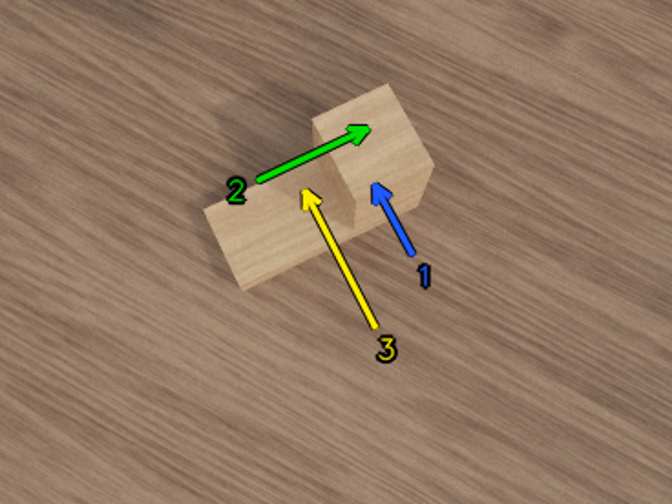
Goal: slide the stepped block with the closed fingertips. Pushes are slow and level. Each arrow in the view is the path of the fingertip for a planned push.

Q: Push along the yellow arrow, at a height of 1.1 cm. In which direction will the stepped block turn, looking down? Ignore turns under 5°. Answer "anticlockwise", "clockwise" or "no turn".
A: clockwise
